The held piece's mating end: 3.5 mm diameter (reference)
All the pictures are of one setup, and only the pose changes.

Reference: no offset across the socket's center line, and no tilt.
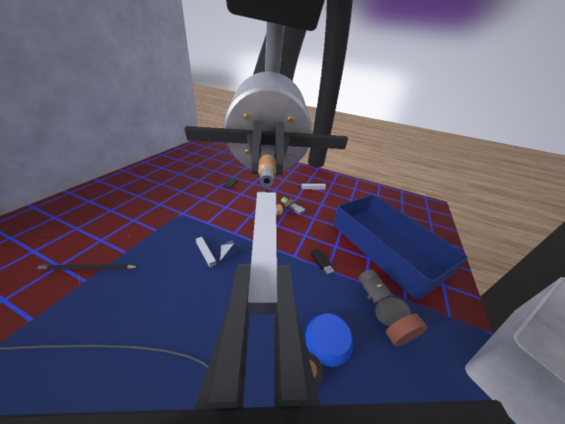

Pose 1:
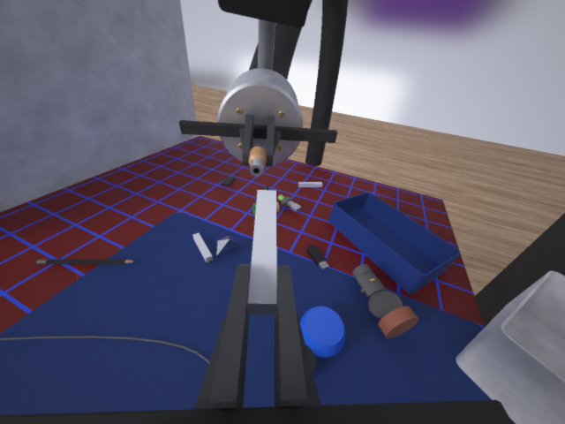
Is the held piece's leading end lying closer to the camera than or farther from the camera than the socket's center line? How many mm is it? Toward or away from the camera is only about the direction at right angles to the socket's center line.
closer, 1 mm
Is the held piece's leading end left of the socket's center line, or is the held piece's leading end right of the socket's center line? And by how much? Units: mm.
right, 7 mm
